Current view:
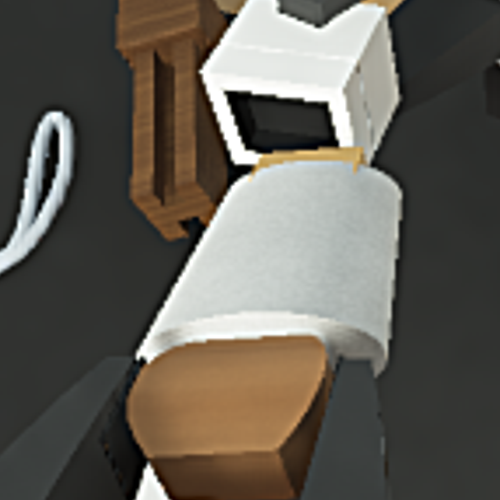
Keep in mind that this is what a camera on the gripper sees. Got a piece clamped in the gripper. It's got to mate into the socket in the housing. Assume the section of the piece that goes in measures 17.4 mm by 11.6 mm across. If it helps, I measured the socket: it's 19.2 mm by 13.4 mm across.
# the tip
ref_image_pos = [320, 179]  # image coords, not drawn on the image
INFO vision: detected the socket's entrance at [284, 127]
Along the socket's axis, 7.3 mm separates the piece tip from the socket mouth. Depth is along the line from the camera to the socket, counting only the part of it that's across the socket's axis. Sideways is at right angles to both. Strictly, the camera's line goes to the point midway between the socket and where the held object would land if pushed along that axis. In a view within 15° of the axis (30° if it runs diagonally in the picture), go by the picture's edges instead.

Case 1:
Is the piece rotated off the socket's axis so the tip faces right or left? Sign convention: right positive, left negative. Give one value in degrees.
-4

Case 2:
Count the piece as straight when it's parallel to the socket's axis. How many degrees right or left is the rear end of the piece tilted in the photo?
4° right.

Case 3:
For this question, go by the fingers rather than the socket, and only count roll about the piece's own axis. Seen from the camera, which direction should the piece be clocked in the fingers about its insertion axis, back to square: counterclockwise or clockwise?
clockwise

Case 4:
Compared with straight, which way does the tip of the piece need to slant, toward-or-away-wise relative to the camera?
Toward the camera

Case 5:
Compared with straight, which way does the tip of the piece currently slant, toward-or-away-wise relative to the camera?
Away from the camera

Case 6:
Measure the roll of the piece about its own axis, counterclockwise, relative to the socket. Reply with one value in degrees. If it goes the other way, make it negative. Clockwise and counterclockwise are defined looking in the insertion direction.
5

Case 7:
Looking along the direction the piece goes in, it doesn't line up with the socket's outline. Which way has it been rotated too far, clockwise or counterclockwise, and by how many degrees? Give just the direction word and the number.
counterclockwise 5

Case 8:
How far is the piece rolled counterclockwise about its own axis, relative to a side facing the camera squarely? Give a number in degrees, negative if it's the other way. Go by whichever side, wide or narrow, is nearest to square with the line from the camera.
29

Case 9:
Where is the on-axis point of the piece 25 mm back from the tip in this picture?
[293, 262]

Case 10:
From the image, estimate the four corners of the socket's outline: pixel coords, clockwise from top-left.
[221, 87], [329, 101], [344, 165], [244, 151]

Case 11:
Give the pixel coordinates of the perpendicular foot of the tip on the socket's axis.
[269, 156]

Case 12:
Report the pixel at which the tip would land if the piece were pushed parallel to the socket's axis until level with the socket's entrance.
[334, 151]
